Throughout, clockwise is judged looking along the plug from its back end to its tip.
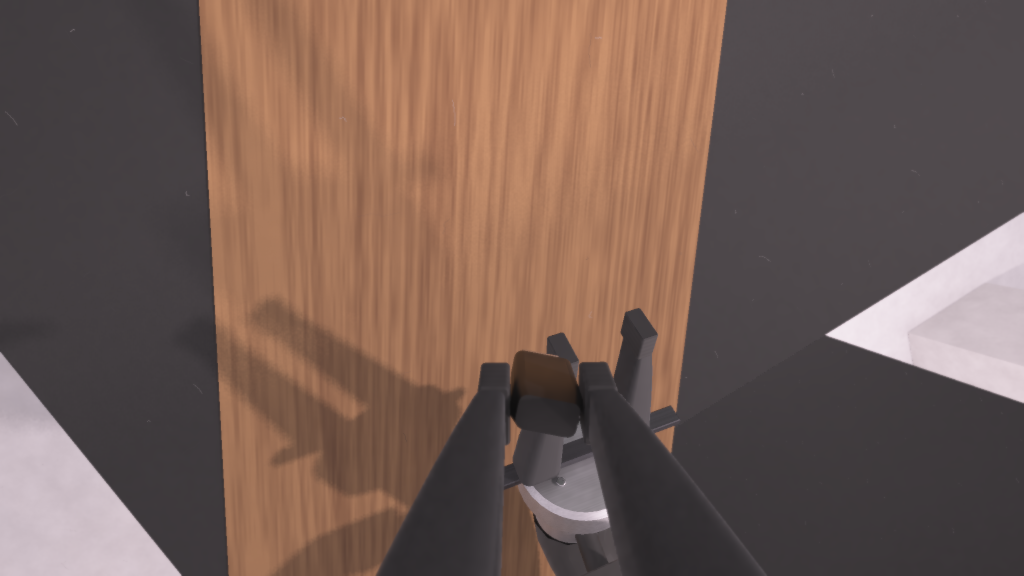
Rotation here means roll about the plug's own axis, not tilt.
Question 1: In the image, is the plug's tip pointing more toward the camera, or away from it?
away
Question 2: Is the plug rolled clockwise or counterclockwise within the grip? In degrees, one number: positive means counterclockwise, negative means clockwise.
-12
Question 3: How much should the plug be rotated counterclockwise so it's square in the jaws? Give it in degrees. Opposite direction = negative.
12
